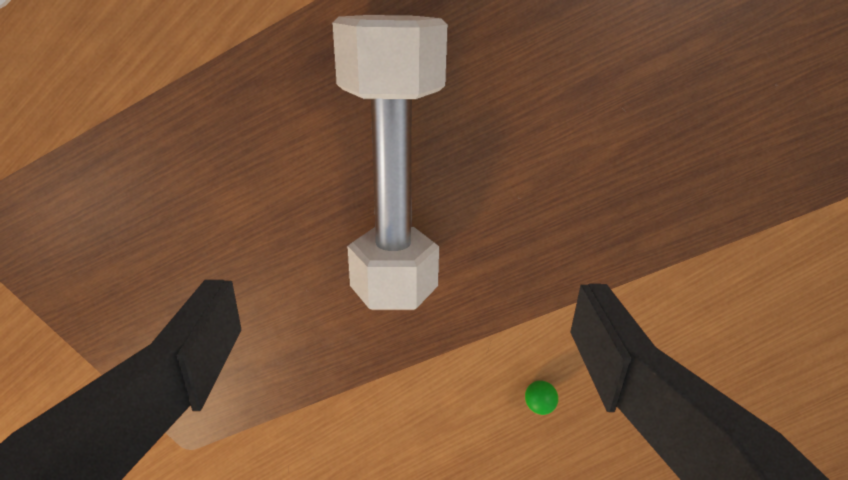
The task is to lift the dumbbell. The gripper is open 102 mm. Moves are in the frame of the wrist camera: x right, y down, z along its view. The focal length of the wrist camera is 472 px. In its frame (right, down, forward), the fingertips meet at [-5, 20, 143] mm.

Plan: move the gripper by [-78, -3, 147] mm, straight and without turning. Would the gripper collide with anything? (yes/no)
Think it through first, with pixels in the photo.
Path of the gripper's tip: [408, 306] to [289, 268]
Height above the table: 192 mm to 60 mm
Nothing is in the way.
Answer: no

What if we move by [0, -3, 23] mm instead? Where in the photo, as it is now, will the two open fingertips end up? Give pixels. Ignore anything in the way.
[263, 287] and [553, 290]

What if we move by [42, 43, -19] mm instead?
[372, 479] and [755, 478]
